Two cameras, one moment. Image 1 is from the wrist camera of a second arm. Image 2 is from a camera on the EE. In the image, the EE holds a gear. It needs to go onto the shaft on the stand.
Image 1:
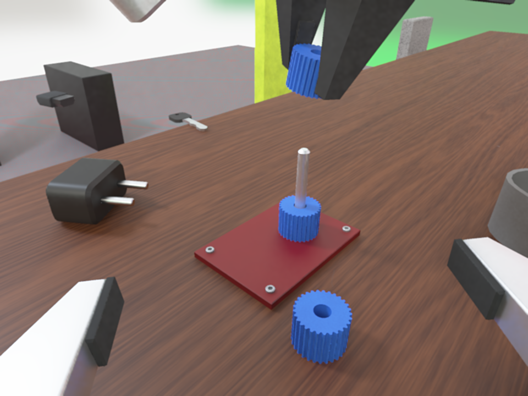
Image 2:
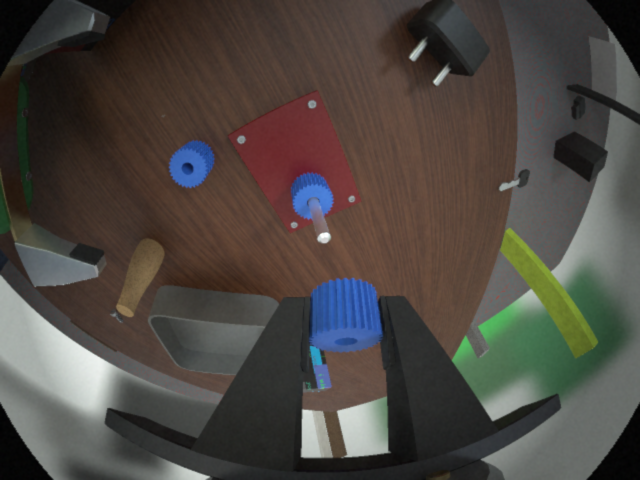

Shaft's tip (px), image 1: (304,149)
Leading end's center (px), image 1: (309,88)
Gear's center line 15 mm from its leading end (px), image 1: (318,53)
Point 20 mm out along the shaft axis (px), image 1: (307,107)
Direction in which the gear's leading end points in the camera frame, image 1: [-0.16, 0.77, 0.61]
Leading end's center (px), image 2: (343,297)
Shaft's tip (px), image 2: (324,240)
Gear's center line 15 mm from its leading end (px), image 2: (345,340)
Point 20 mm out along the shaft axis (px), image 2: (336,277)
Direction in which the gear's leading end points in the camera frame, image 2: [0.01, -0.69, 0.72]
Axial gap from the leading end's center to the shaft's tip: 28.1 mm
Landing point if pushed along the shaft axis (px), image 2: (326,241)
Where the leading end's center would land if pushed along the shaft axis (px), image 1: (305,148)
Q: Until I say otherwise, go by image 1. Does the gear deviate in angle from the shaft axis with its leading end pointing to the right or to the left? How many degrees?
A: Left, 9°
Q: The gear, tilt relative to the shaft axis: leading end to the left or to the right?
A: Left
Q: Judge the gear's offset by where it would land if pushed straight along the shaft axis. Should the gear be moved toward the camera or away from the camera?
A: toward the camera
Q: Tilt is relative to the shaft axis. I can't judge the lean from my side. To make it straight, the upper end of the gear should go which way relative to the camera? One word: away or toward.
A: away
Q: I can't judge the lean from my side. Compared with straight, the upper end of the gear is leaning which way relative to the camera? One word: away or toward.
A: toward
